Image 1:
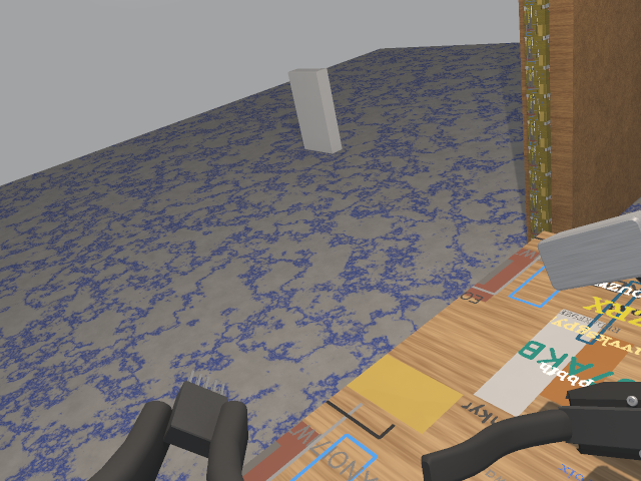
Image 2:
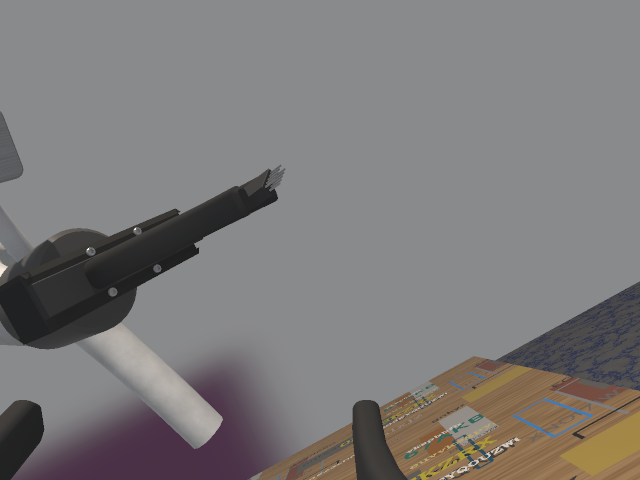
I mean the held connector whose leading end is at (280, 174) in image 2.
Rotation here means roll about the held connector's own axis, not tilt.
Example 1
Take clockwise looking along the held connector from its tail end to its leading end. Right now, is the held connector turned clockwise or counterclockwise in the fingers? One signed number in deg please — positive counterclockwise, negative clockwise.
-29
